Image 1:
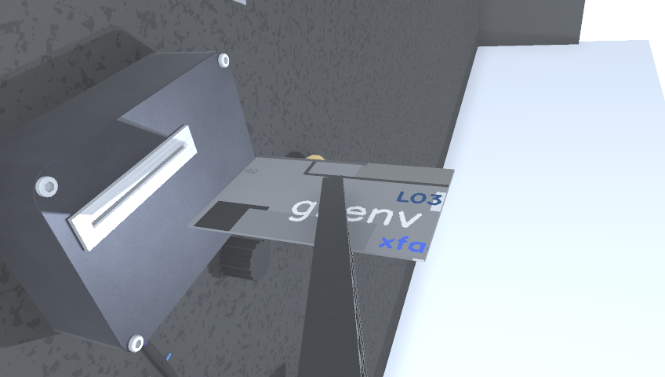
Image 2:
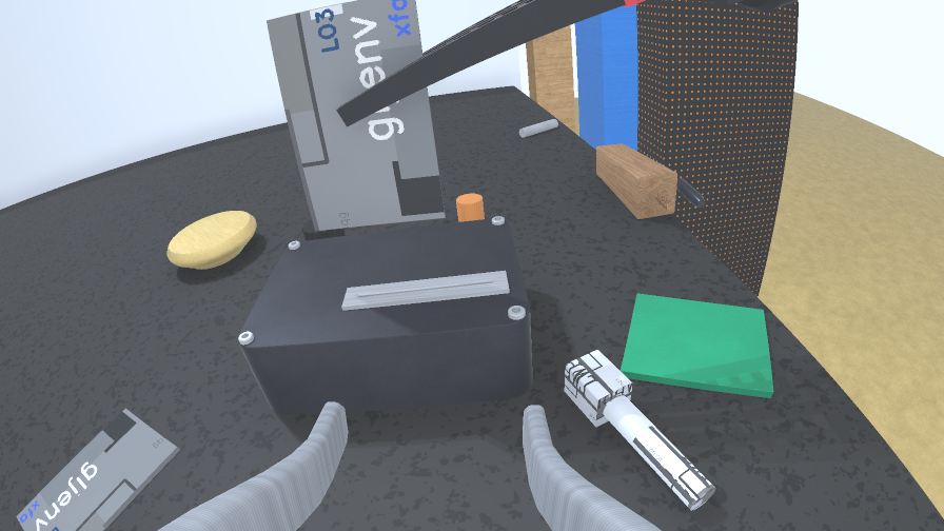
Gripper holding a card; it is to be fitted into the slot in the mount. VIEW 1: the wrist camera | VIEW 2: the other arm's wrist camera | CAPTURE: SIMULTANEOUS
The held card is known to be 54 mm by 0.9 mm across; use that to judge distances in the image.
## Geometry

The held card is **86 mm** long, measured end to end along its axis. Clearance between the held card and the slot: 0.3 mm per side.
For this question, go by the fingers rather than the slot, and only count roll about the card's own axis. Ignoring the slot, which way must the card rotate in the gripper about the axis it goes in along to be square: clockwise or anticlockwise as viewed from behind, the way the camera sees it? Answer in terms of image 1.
anticlockwise
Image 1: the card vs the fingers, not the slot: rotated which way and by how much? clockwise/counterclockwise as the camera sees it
clockwise, 3°
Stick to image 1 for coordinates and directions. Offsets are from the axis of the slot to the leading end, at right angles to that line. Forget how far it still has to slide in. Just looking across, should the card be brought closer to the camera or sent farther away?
closer
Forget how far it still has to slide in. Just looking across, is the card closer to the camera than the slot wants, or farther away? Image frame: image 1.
farther away
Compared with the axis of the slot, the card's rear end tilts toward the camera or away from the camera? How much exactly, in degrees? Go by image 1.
0 degrees
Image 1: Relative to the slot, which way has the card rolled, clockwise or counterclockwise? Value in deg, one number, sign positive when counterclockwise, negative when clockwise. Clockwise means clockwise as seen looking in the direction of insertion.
-3
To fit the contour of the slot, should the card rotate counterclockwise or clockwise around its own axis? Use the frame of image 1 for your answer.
counterclockwise
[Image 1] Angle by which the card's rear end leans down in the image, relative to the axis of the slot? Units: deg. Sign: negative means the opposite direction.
0
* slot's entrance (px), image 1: (144, 181)
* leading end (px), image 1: (226, 187)
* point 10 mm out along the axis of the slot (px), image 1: (164, 183)
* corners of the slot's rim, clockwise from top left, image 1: (94, 221), (182, 145), (183, 148), (96, 224)
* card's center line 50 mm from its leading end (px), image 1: (341, 199)
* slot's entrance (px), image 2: (424, 288)
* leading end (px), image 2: (378, 224)
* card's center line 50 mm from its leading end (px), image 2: (353, 101)
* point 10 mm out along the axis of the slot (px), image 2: (420, 267)
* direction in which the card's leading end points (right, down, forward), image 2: [0.10, 0.85, 0.52]
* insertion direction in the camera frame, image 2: [0.10, 0.85, 0.52]
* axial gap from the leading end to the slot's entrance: 25.7 mm
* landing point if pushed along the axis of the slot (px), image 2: (390, 278)
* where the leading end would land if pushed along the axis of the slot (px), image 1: (175, 182)
